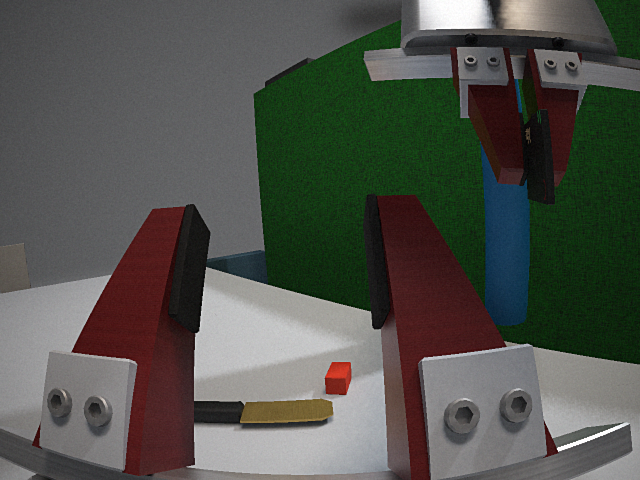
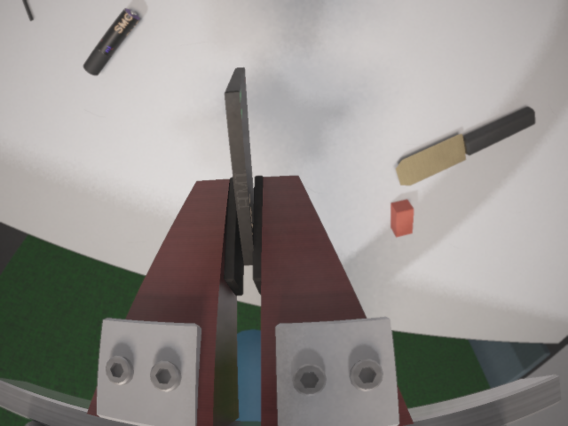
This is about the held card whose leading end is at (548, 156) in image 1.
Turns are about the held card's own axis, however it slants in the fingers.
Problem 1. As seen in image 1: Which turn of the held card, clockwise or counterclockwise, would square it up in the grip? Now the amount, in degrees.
4° clockwise
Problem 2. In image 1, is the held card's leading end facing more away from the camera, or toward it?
Toward
